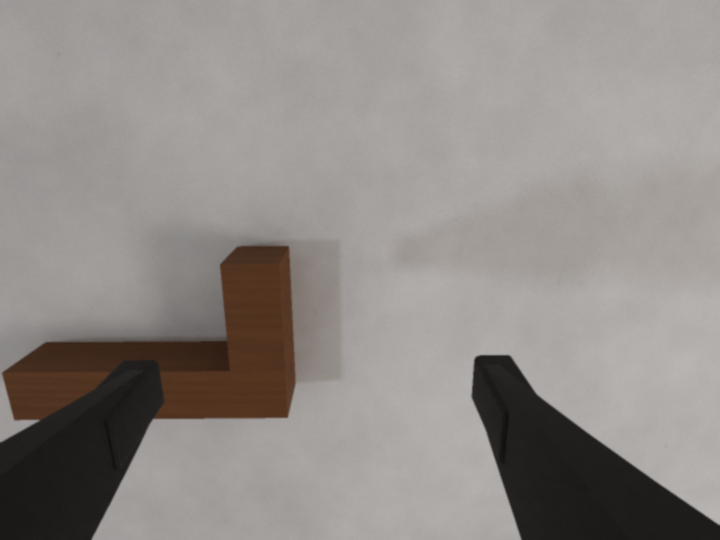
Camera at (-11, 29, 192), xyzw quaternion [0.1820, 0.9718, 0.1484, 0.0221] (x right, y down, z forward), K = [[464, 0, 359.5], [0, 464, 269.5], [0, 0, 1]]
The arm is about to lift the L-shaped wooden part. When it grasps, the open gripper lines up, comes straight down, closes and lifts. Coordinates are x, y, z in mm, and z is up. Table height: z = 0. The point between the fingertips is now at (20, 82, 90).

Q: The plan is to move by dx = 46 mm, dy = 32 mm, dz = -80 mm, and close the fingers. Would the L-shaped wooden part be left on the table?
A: Yes.

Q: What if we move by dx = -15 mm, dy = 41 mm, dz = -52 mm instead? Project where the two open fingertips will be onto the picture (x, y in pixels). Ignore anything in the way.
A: (305, 386) and (509, 382)

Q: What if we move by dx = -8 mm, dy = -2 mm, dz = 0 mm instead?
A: (188, 364) and (502, 359)

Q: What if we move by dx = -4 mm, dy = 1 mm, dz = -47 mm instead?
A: (228, 309) and (451, 306)

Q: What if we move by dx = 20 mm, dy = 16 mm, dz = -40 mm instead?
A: (179, 378) and (403, 375)

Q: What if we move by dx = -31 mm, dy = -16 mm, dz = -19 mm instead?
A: (261, 258) and (544, 254)

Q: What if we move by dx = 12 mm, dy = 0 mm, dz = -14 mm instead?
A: (144, 369) and (419, 365)

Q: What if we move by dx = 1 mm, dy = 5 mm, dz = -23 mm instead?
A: (198, 357) and (456, 354)
